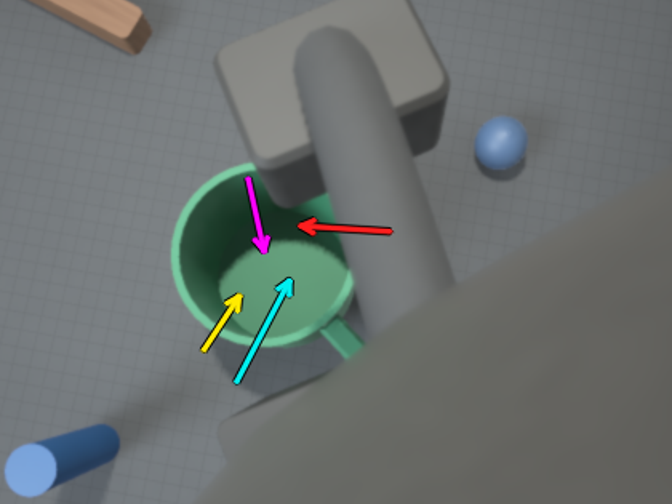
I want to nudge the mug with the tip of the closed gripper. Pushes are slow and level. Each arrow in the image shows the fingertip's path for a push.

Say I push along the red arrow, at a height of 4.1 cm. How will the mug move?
It slides, and turns counterclockwise by about 20° (seen from above).
